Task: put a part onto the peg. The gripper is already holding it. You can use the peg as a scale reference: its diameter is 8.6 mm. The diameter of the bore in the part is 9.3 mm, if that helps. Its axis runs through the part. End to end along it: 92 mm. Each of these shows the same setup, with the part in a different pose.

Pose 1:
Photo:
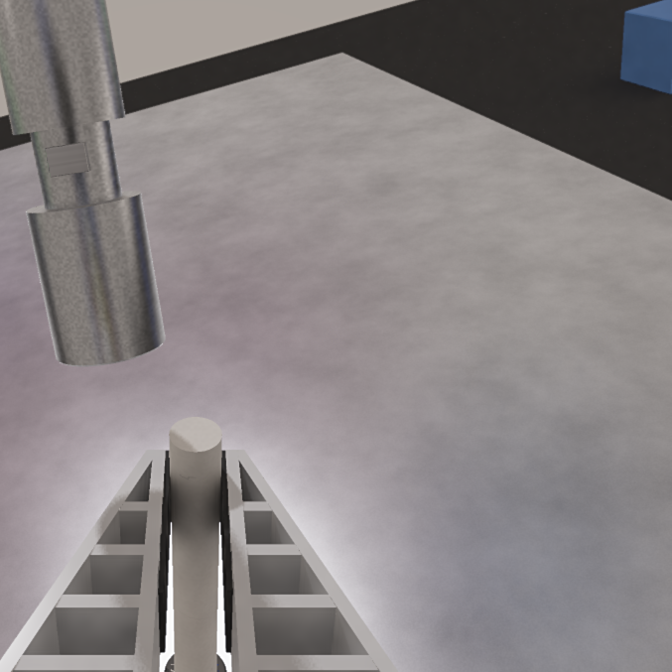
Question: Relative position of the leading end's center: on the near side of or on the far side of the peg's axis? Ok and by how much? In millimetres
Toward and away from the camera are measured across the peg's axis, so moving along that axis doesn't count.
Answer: 9.4 mm to the far side
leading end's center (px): (111, 348)
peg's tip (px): (195, 433)

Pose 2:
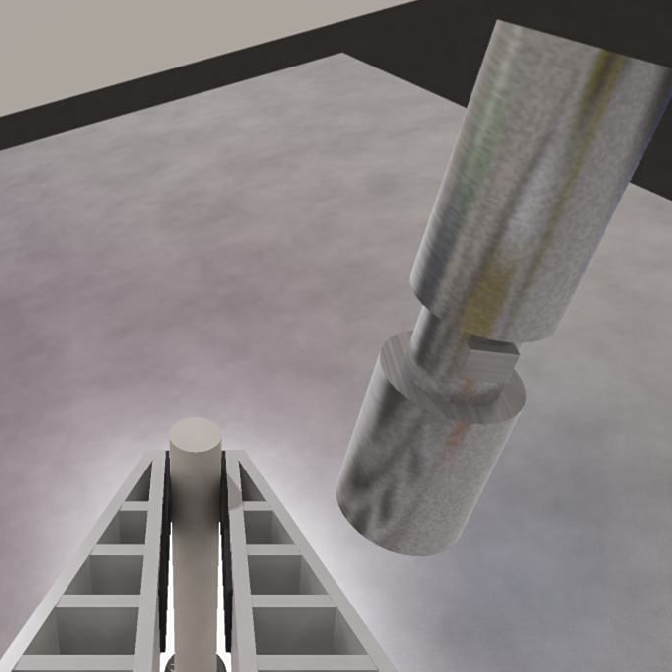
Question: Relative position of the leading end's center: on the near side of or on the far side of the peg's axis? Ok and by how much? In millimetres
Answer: 13.7 mm to the near side
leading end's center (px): (398, 504)
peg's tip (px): (195, 433)

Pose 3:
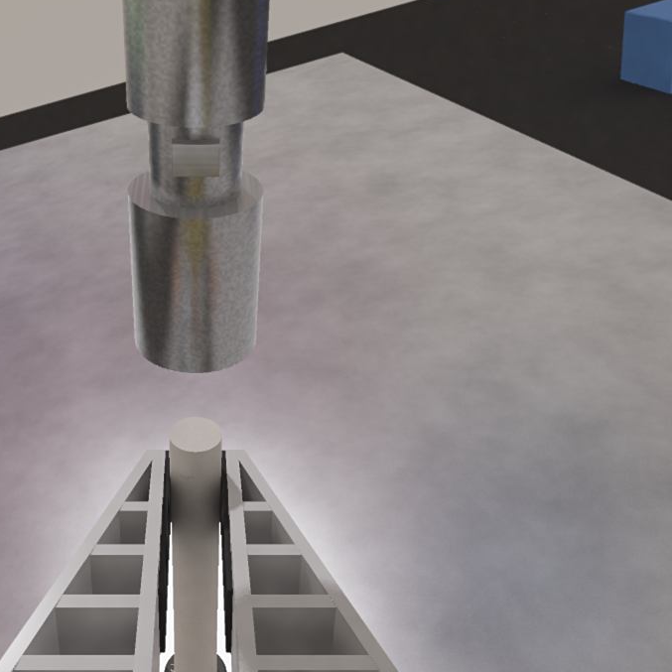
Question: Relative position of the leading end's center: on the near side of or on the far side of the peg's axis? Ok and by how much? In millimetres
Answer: 0.1 mm to the near side
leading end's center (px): (195, 338)
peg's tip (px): (195, 433)

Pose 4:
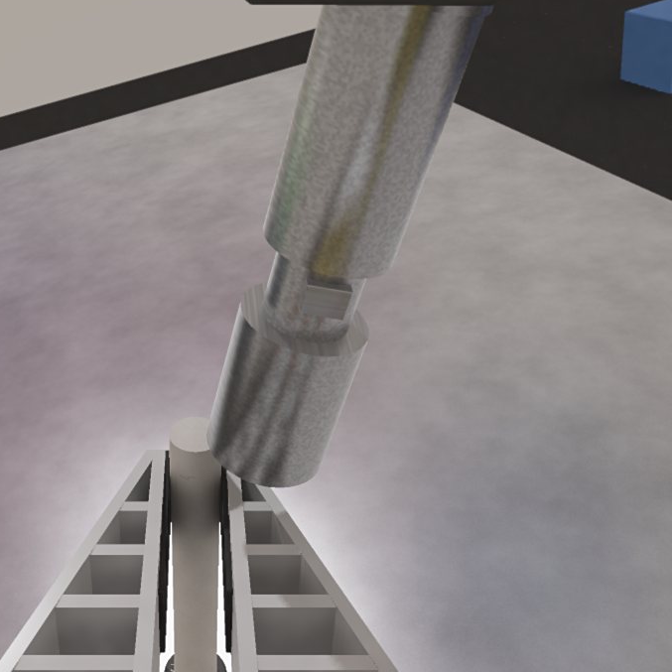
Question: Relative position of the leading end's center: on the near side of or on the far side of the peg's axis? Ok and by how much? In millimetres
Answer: 5.6 mm to the near side
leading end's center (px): (263, 445)
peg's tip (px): (195, 433)

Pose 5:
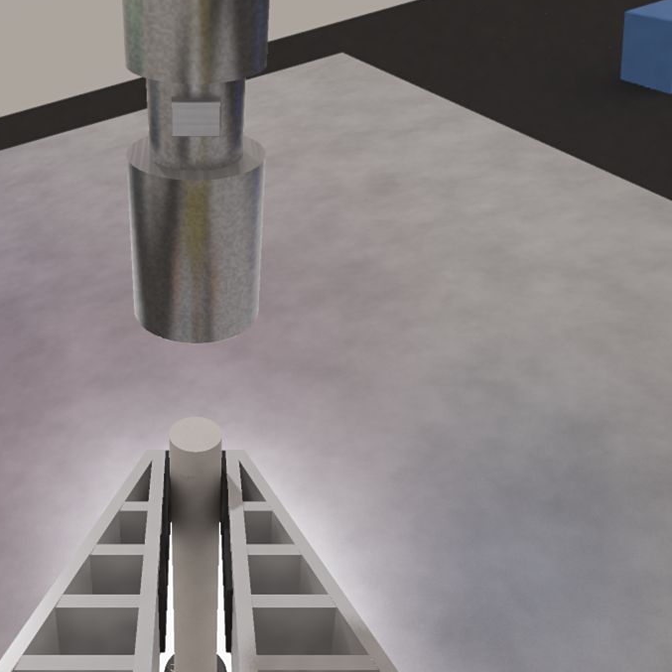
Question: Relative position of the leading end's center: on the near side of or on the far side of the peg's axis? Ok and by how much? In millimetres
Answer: 0.2 mm to the near side
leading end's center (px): (196, 309)
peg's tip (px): (195, 433)

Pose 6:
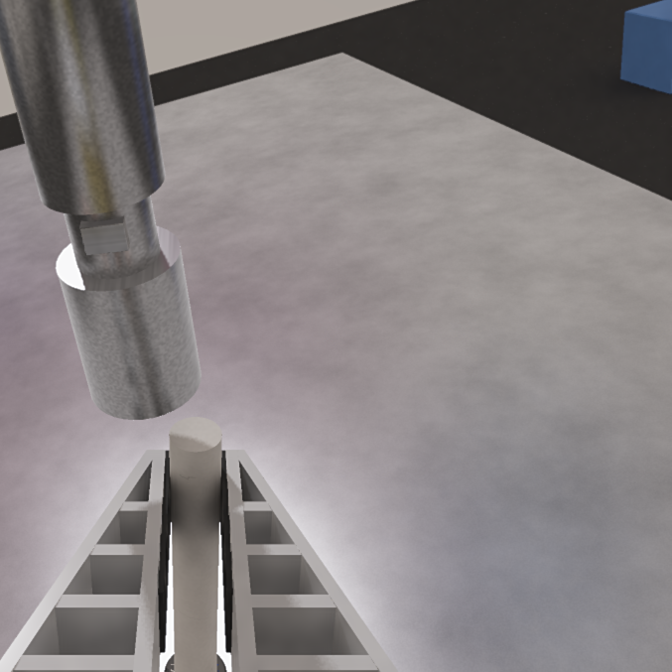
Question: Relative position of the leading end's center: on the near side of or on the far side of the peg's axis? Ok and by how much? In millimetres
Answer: 4.4 mm to the far side
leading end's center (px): (146, 382)
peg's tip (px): (195, 433)

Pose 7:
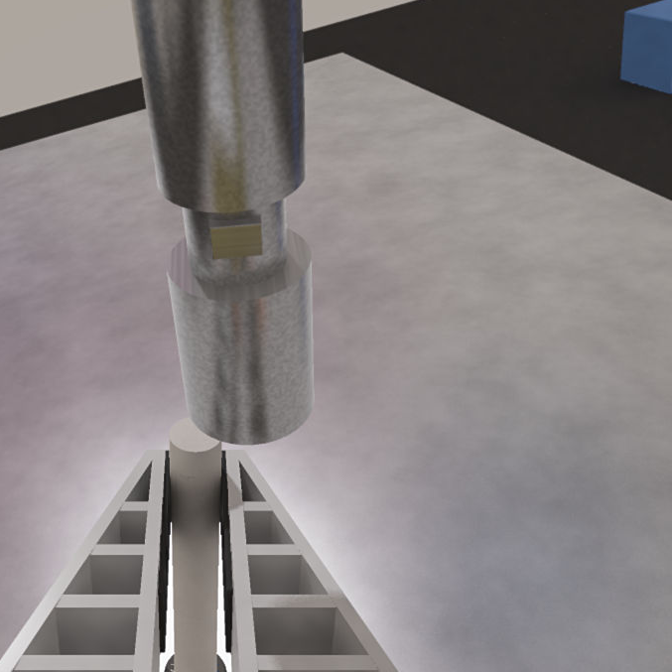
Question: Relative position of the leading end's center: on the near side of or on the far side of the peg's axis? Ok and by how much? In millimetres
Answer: 9.2 mm to the near side
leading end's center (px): (250, 400)
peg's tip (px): (195, 433)

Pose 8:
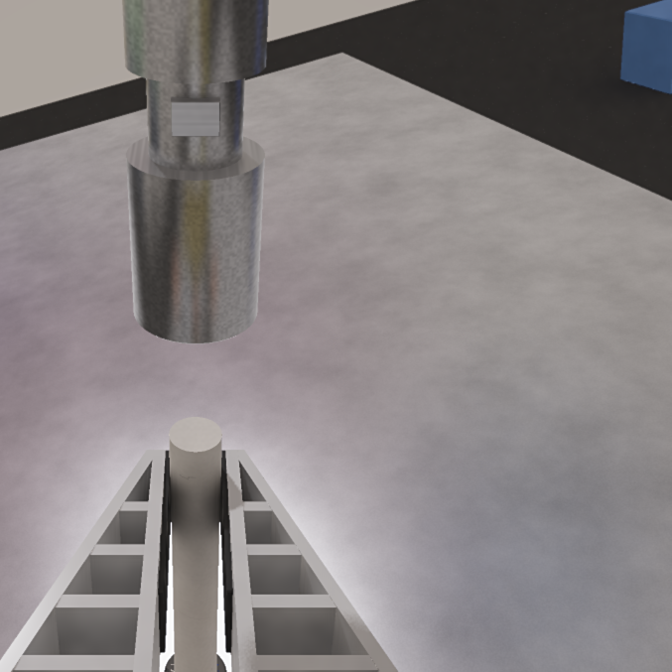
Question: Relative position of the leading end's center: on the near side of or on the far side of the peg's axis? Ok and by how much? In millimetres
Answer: 0.0 mm
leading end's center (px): (195, 310)
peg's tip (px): (195, 433)
